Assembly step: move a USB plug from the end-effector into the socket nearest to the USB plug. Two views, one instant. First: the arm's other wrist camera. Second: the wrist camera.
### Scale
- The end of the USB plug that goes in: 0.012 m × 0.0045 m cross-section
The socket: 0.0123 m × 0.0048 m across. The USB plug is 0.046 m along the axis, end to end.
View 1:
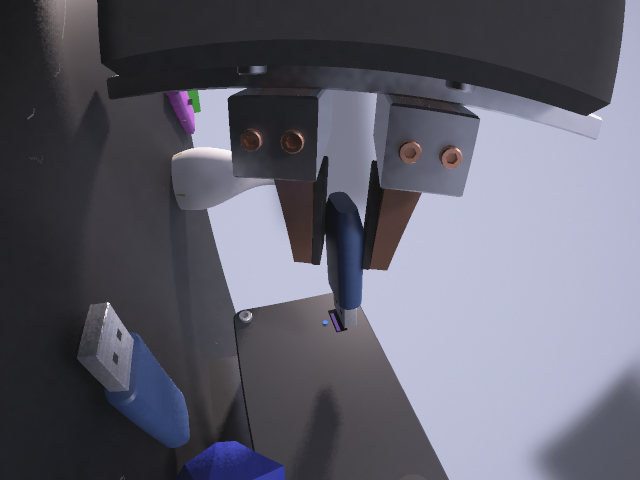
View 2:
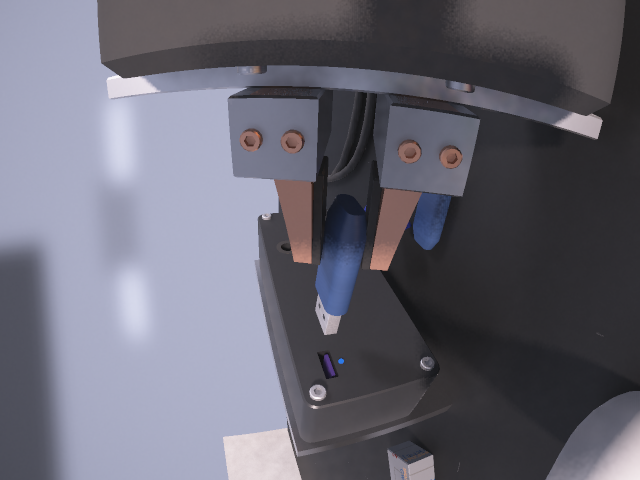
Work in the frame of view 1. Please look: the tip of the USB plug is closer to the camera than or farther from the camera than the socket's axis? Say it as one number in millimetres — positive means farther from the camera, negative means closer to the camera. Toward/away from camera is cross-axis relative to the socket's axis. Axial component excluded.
-8.7

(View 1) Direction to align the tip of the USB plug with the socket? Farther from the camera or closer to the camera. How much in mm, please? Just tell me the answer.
Farther, 8.7 mm

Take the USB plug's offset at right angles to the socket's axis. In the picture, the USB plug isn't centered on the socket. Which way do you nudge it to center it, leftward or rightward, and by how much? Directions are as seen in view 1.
Leftward, 2.7 mm

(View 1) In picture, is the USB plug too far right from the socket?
Yes

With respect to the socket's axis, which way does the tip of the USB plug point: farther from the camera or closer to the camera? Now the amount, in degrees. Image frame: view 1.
Farther, 1°

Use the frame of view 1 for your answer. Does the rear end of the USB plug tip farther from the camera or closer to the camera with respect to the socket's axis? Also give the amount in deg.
Closer, 1°

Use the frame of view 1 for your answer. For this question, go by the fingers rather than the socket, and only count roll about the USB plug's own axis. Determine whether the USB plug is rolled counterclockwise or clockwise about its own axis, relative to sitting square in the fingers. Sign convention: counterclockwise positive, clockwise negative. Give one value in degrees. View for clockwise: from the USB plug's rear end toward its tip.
23

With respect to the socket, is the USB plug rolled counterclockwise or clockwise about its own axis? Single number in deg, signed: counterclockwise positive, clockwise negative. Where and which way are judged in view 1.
0
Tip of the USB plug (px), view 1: (344, 314)
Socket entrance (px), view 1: (337, 320)
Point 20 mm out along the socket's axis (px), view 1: (339, 285)
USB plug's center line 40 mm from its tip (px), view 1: (343, 221)
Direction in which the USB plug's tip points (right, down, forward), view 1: [0.06, 0.81, 0.58]
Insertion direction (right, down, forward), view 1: [0.01, 0.82, 0.57]
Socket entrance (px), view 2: (327, 364)
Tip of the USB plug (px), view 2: (325, 321)
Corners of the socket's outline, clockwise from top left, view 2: (316, 352), (329, 349), (339, 376), (326, 379)
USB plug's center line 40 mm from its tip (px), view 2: (346, 224)
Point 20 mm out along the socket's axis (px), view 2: (333, 330)
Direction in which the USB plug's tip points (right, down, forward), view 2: [-0.13, 0.83, 0.54]
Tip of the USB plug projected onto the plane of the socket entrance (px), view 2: (322, 344)
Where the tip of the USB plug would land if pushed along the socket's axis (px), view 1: (343, 337)

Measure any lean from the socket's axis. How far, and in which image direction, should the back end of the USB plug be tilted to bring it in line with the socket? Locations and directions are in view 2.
3° to the left

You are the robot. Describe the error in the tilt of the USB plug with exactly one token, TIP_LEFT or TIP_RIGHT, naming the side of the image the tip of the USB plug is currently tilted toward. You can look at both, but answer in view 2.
TIP_LEFT
